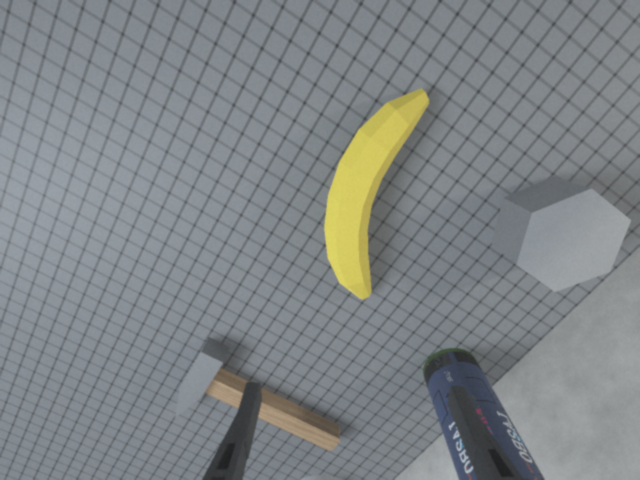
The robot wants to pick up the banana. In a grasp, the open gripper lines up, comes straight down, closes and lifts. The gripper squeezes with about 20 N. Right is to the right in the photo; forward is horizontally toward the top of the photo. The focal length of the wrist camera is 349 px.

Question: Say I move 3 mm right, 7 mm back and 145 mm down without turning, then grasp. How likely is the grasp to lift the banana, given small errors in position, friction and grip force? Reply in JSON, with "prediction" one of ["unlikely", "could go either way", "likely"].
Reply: {"prediction": "could go either way"}

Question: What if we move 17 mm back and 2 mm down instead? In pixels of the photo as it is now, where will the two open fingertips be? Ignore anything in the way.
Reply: [265, 418] and [440, 422]

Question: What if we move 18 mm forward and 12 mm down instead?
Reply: [264, 334] and [444, 337]

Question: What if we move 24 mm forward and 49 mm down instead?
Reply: [276, 278] and [423, 280]

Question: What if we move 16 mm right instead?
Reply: [303, 392] and [490, 395]

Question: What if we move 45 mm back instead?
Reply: [267, 469] and [434, 474]

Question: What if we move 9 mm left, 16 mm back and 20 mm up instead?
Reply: [229, 467] and [434, 472]
